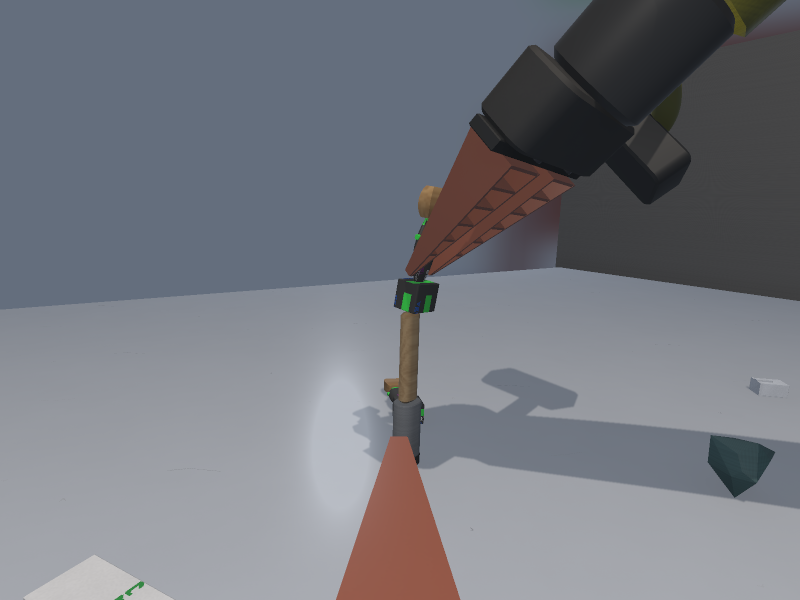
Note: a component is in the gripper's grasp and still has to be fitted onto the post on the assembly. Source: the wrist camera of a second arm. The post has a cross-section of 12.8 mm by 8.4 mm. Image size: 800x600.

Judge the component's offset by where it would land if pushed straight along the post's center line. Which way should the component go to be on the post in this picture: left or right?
left
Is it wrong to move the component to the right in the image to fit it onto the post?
Yes
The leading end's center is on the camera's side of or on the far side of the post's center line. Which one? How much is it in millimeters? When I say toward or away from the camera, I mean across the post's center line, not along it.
Can't tell exactly from this view: probably between 11.0 mm to the camera's side and 1.0 mm to the far side. A closer look or another angle would help.
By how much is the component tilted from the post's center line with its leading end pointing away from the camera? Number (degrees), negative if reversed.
1
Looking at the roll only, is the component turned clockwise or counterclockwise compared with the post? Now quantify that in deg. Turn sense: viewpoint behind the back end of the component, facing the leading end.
0°
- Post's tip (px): x=410, y=311
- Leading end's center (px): x=414, y=309
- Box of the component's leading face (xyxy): [392, 304, 435, 314]
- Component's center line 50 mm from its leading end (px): x=429, y=223
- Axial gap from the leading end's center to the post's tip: 2.1 mm
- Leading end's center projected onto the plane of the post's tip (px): x=413, y=312
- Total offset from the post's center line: 2.7 mm
